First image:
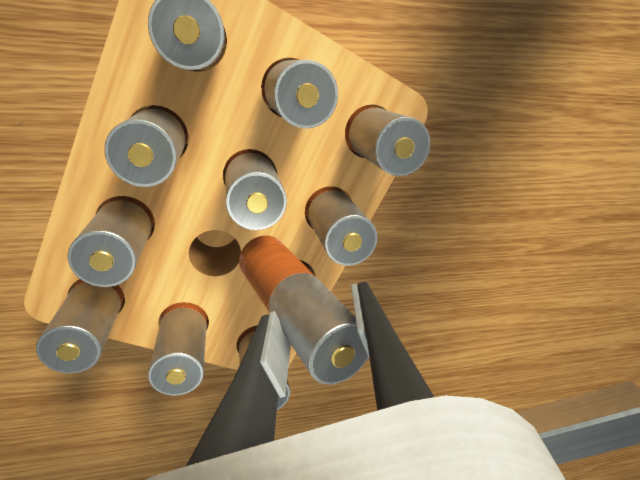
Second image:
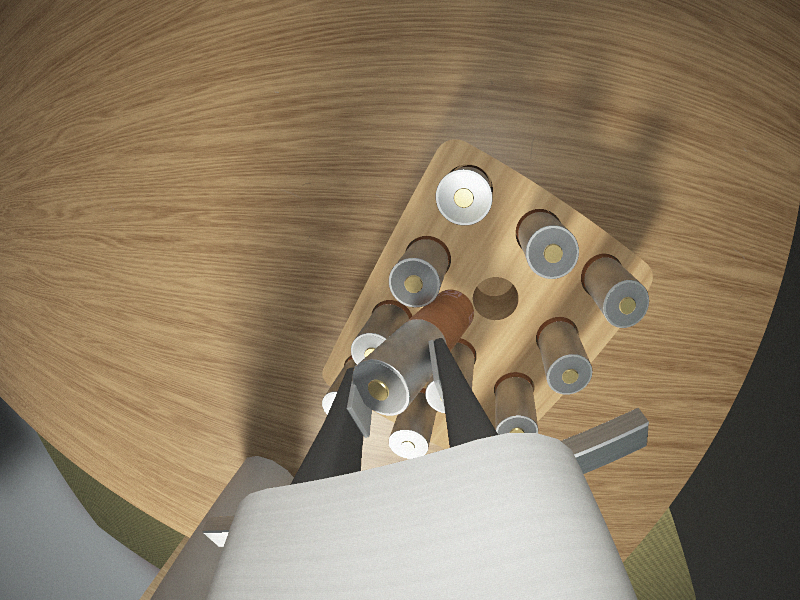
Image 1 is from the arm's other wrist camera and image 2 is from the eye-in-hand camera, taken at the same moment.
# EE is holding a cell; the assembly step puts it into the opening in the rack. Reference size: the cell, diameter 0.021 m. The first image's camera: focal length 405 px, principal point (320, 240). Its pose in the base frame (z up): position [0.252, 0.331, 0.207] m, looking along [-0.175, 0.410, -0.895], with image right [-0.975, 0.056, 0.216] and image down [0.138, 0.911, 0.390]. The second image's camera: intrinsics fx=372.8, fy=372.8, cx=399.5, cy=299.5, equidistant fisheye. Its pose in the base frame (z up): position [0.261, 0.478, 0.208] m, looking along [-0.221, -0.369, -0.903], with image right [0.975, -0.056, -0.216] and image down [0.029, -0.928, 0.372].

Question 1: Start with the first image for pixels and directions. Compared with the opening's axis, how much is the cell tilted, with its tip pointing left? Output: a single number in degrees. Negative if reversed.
+14
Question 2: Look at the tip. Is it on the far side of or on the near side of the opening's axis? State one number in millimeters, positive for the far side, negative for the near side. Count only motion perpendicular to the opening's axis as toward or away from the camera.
-2
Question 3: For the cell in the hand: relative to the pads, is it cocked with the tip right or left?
left
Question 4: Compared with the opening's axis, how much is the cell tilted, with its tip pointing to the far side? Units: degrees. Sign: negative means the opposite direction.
-1
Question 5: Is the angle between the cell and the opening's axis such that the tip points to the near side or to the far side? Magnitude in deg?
1 degree to the near side
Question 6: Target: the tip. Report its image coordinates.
(262, 257)
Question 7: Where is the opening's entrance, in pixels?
(215, 253)
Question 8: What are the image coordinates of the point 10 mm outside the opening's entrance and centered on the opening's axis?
(214, 263)
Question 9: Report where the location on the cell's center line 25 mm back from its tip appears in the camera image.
(284, 284)
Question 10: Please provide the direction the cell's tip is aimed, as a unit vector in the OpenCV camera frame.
[-0.45, -0.37, 0.82]
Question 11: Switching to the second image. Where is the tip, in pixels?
(452, 310)
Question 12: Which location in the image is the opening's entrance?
(495, 299)
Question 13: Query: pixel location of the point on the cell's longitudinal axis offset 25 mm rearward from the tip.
(433, 332)
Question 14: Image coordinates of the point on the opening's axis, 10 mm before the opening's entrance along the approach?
(496, 306)
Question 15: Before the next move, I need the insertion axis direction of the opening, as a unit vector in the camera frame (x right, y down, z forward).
[0.22, -0.37, 0.90]
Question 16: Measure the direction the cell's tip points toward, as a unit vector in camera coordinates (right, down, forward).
[0.45, -0.33, 0.83]
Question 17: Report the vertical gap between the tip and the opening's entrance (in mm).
13
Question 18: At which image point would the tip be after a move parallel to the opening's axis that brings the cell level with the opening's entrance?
(455, 299)
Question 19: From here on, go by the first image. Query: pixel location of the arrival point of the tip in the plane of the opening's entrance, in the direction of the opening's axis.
(259, 245)
